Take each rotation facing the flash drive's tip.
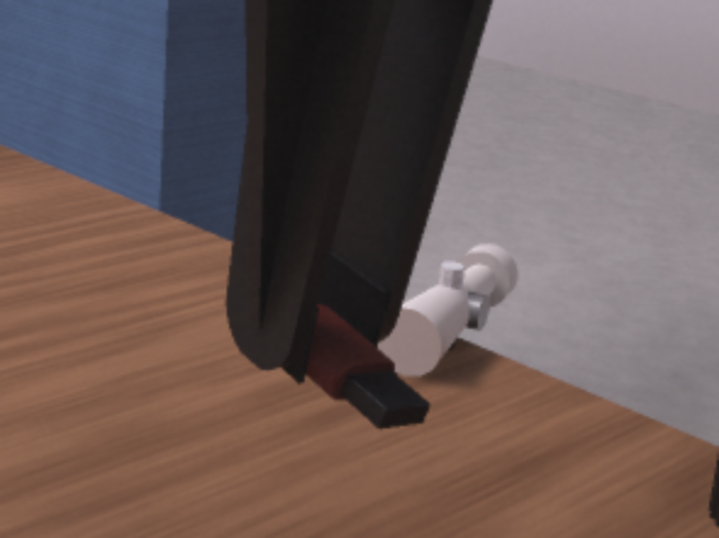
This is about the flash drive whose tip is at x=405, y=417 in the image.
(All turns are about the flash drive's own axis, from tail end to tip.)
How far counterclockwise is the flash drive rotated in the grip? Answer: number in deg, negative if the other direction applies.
-9

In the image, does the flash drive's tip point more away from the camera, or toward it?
Toward
